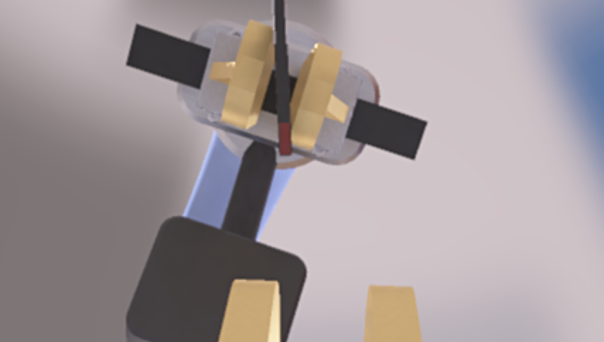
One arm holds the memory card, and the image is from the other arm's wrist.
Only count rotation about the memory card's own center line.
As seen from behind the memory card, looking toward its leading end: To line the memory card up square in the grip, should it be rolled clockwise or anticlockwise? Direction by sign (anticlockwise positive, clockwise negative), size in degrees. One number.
+20
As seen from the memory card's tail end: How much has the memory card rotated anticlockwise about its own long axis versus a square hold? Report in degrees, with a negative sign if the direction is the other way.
-20
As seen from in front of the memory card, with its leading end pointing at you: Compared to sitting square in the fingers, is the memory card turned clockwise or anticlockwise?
Anticlockwise
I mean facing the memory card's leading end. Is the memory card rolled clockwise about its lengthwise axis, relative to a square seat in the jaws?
No
